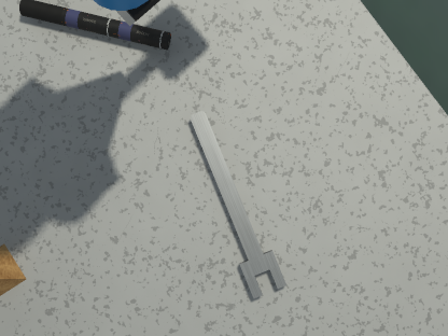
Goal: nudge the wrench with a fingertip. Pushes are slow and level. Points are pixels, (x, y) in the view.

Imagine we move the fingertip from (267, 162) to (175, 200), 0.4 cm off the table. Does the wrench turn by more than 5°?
Yes.
